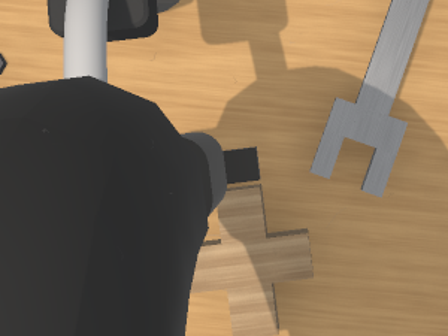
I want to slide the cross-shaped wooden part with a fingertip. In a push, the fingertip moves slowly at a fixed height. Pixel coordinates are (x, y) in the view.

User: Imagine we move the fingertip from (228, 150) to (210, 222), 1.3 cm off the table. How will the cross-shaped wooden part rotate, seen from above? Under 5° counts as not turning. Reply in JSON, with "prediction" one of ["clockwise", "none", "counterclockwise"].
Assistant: {"prediction": "counterclockwise"}

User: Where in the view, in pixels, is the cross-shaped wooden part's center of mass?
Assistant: (247, 260)

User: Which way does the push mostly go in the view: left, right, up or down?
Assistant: down
